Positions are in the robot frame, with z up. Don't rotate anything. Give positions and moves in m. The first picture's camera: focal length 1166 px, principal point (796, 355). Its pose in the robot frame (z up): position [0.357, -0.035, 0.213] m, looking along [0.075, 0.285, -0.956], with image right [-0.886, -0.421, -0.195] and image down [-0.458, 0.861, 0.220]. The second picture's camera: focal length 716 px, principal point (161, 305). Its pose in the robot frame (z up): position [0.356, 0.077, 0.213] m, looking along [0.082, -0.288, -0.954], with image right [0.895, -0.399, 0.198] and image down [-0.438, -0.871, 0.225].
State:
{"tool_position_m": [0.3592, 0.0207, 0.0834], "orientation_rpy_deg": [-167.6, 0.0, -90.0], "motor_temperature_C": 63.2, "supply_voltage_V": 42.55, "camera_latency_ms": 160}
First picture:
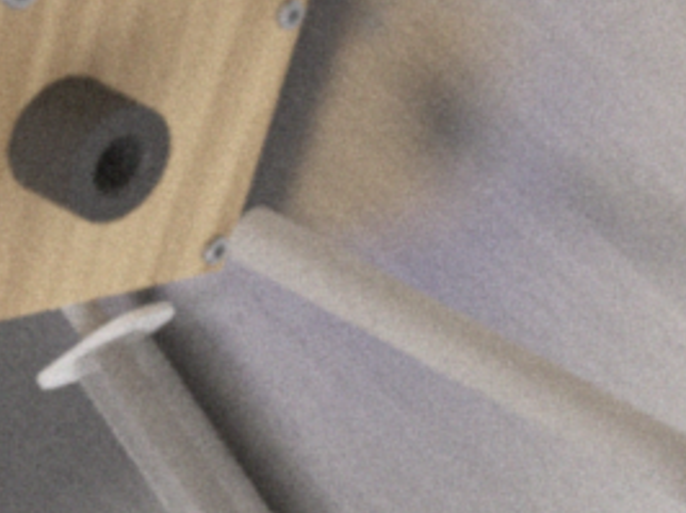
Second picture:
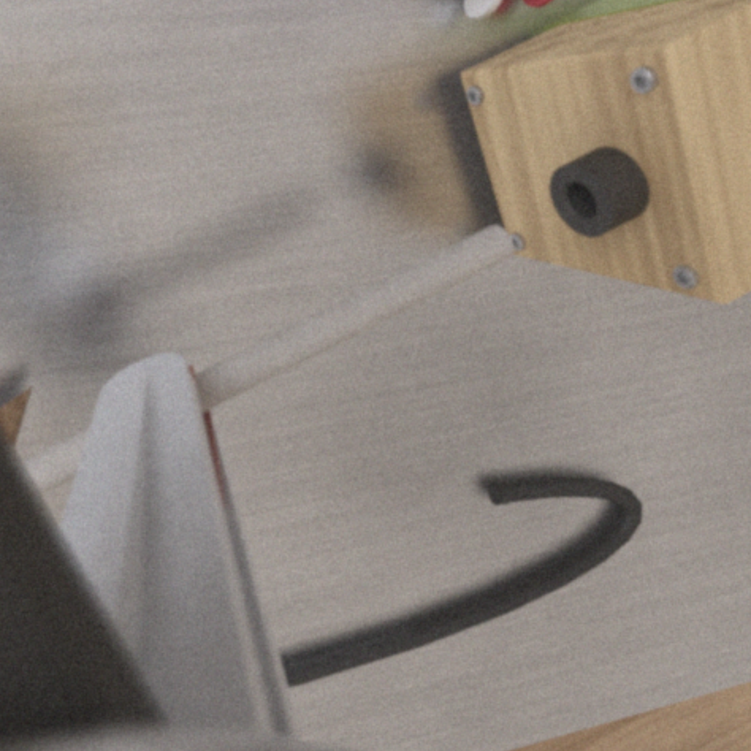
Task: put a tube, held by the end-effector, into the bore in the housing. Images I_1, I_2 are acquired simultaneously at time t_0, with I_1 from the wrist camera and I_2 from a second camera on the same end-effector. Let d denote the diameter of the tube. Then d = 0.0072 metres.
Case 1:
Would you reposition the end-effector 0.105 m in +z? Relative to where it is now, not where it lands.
[0.0000, 0.0000, 0.1050]
